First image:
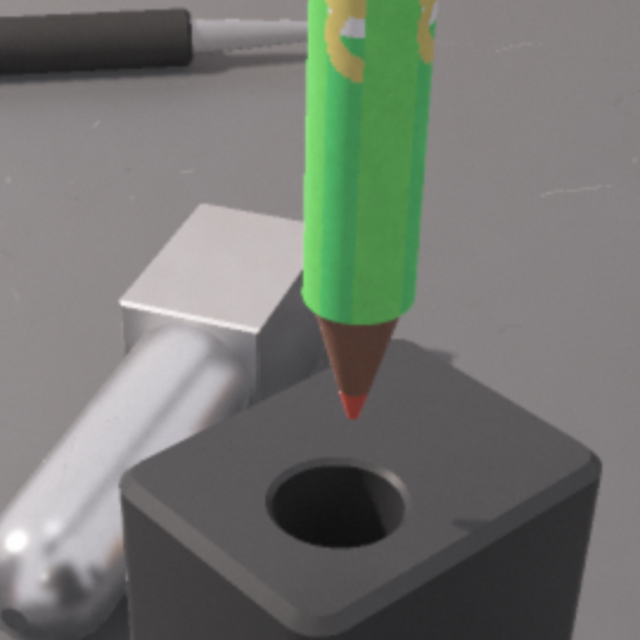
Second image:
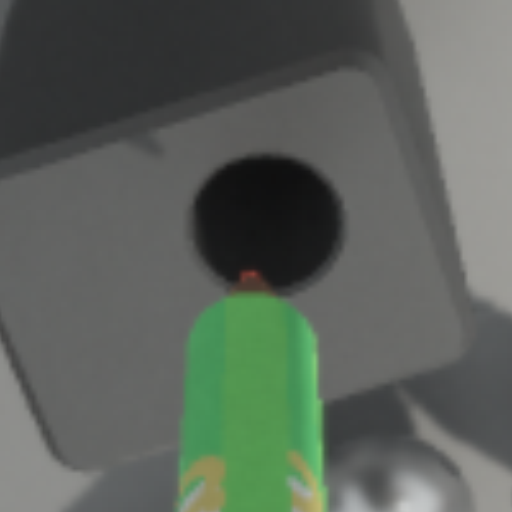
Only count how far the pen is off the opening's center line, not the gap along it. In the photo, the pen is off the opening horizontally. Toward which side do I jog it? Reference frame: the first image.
The left side
